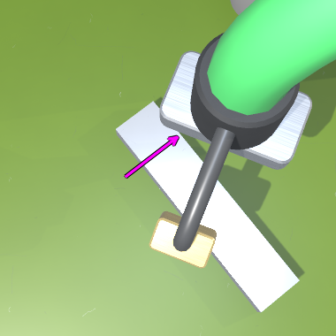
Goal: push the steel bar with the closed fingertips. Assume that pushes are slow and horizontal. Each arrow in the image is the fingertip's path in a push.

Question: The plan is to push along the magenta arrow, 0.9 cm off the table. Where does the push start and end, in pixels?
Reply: From (126, 176) to (177, 137)

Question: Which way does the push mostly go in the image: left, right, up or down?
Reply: right

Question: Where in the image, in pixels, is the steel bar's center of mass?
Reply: (204, 204)

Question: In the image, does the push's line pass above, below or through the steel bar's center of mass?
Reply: Above it

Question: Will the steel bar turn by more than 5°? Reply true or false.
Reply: true
